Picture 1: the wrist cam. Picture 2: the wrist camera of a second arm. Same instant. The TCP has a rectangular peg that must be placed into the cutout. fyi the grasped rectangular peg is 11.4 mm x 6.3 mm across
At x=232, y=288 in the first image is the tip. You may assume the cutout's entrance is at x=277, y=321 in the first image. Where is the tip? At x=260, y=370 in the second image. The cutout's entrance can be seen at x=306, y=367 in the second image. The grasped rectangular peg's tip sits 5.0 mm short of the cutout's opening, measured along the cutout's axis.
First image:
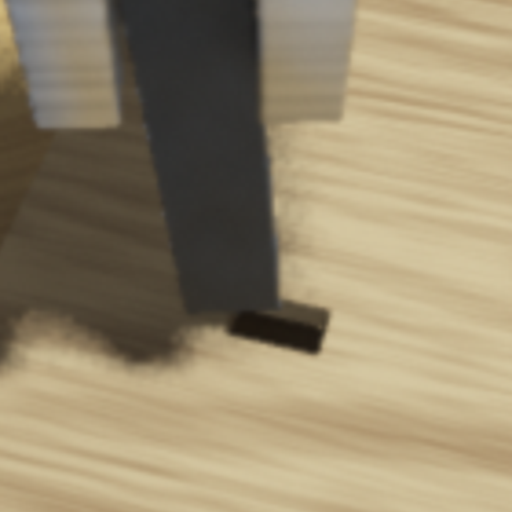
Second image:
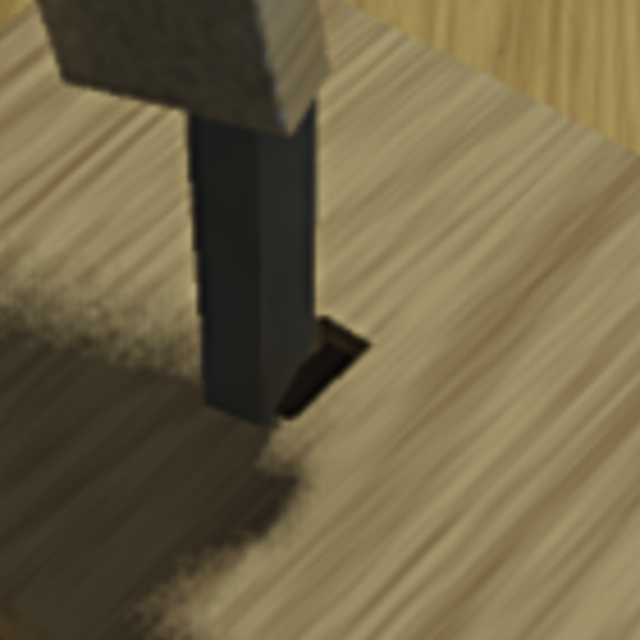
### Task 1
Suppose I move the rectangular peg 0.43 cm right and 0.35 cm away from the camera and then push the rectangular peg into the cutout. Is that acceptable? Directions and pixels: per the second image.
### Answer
No. Tilt the rectangular peg's upper end 6° left and 8° away from the camera, pivoting on its tip. Turn it 17° clockwise, as seen from its upper end. Then make that move, and push it straight in.
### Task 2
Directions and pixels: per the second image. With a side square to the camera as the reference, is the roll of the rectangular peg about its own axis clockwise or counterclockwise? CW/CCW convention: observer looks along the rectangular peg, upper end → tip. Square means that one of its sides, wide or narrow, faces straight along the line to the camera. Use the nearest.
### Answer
clockwise
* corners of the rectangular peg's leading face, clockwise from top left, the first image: x=185, y=266, x=279, y=262, x=281, y=310, x=184, y=314
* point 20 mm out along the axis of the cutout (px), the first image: x=277, y=221
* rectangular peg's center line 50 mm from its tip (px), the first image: x=197, y=57
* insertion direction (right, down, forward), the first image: [0.01, 0.68, 0.74]
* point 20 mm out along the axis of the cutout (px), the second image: x=277, y=224
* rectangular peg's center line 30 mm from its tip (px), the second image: x=254, y=170
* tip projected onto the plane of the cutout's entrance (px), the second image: x=268, y=404
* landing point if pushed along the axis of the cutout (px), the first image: x=233, y=312
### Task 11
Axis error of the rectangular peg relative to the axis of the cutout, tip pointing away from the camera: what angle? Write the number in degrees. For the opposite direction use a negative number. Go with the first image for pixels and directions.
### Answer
+9
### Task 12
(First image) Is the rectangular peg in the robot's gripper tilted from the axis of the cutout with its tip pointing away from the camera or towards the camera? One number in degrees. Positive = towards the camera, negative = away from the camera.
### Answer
-9
